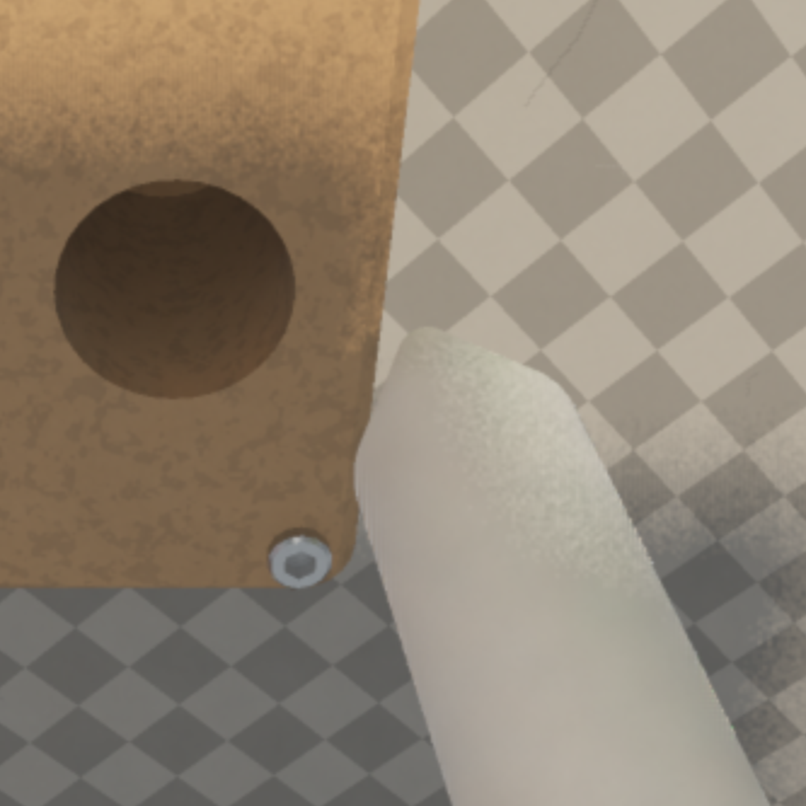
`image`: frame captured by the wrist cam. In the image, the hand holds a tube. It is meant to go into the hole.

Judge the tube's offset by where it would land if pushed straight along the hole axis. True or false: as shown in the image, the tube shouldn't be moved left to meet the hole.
False
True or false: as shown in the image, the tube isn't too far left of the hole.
True
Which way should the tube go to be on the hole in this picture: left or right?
left
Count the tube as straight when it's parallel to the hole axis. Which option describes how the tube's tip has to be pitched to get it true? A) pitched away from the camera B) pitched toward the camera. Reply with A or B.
A
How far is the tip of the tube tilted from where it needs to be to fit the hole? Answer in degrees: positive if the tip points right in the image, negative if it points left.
-4°
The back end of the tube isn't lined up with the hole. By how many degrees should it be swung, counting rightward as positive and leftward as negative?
-4°
